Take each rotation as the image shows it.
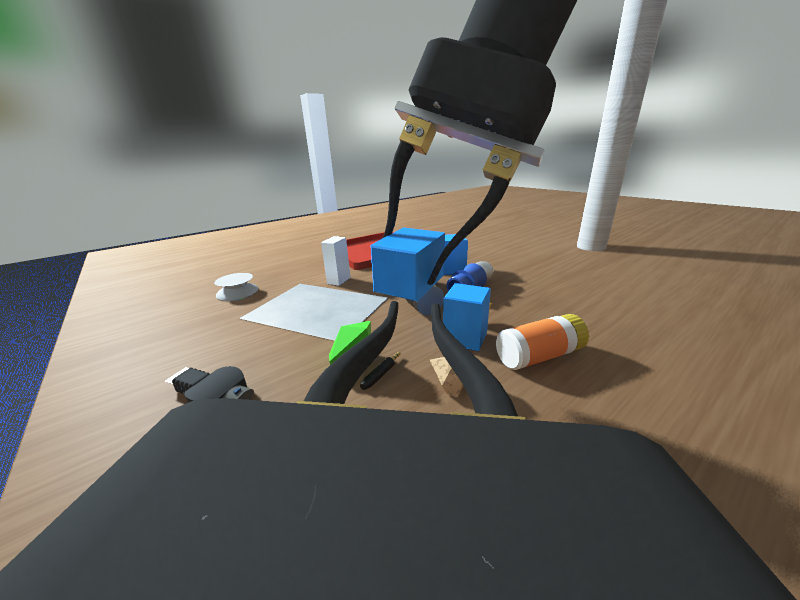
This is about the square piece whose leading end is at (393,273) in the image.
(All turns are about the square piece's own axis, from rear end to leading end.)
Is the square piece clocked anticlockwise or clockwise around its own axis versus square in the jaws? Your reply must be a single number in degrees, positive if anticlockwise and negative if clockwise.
17
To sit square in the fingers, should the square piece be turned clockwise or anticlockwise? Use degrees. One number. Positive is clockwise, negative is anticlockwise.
17
